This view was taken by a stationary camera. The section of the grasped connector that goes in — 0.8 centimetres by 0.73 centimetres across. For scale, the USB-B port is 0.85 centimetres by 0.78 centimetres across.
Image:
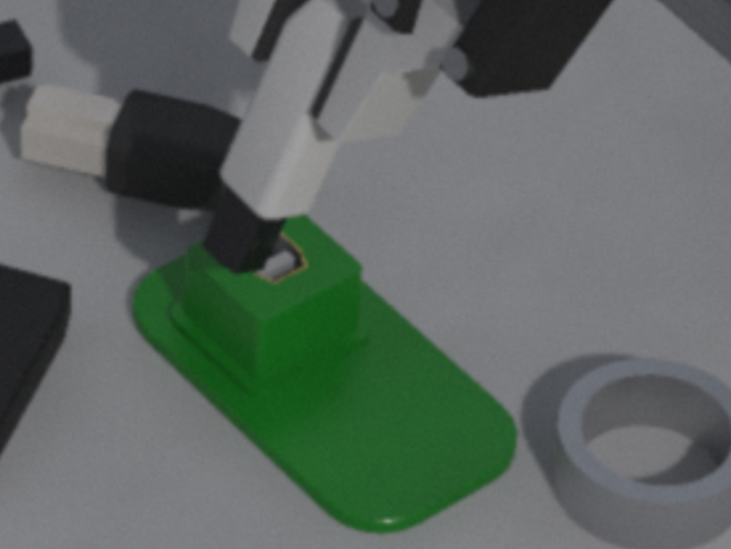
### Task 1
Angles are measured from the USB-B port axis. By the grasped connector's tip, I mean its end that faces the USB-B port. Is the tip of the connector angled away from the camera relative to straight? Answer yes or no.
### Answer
no

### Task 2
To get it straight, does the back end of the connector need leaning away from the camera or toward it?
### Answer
Toward the camera

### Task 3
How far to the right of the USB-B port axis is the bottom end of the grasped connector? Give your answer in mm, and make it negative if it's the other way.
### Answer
-6.0

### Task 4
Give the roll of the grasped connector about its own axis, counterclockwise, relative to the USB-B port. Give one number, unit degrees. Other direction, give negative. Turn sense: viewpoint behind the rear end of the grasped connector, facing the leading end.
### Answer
-0.2

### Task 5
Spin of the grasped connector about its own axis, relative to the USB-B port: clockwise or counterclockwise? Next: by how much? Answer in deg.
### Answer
Clockwise, 0.2°

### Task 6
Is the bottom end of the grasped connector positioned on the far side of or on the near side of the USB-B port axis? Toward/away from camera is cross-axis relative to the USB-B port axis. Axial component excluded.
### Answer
Near side

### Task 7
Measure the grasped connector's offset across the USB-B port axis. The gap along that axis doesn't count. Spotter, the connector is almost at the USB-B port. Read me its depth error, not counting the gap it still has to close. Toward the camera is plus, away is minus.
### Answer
+13.5 mm
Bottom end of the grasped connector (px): (234, 258)
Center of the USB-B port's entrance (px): (274, 259)
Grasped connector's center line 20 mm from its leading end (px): (283, 150)
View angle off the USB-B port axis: 46.4°
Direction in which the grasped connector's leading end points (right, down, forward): [-0.38, 0.75, 0.54]
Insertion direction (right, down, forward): [-0.06, 0.68, 0.73]
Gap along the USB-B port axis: 12.6 mm
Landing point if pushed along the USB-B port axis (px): (232, 318)
